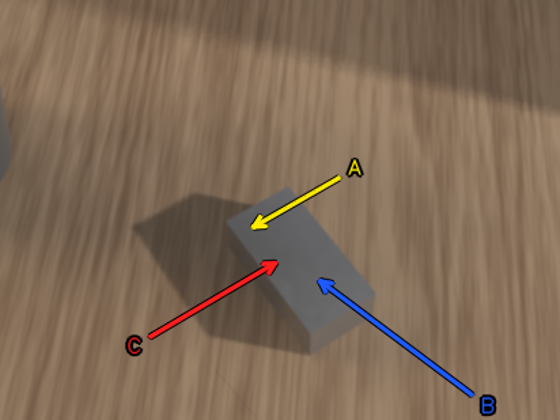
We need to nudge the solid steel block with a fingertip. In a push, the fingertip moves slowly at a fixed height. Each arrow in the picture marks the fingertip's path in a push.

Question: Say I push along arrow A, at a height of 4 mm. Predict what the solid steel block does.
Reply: It slides, and turns counterclockwise by about 40° (seen from above).
